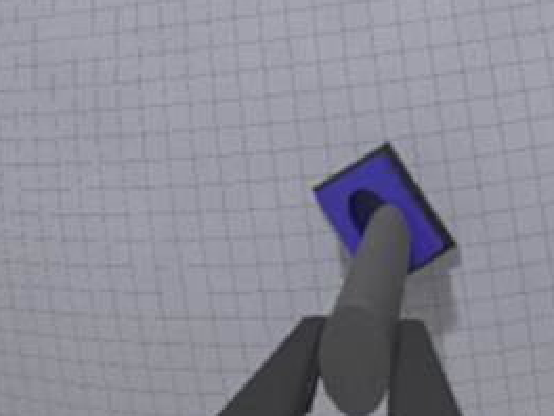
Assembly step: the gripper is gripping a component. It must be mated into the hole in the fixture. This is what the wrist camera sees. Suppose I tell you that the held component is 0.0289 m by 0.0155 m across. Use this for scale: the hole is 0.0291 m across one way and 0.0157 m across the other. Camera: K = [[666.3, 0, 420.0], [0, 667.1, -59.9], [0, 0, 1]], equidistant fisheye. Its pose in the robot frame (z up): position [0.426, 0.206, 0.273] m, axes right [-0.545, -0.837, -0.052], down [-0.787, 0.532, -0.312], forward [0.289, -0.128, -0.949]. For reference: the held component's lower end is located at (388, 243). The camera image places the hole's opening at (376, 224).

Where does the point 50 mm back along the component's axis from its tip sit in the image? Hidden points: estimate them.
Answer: (374, 292)
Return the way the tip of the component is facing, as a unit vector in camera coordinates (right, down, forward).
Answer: [0.03, 0.17, 0.99]
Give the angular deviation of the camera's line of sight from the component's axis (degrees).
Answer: 17°
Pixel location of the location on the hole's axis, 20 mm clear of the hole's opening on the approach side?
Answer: (369, 230)
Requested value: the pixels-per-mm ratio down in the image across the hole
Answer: 2.7
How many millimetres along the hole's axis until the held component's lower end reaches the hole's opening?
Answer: Can't tell exactly from nearly end-on: about 0 to 24 mm. A look from the side would settle it.
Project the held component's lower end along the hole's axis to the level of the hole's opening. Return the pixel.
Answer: (389, 242)
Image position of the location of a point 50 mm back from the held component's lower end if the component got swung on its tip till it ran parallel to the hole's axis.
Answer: (370, 267)
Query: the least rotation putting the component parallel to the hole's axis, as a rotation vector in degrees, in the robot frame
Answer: [4, 8, 0]
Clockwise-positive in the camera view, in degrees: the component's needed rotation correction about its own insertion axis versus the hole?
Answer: -33°
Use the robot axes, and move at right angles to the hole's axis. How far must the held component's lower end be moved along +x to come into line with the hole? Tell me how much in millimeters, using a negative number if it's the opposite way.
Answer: 8.2
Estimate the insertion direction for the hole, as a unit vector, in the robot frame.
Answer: [0.00, 0.00, -1.00]
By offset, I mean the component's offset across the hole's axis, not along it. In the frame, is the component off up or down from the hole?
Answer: down
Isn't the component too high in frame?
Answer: No
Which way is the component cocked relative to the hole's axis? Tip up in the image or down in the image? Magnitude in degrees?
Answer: Up, 9°
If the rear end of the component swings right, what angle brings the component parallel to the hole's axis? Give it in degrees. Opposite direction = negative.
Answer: -1
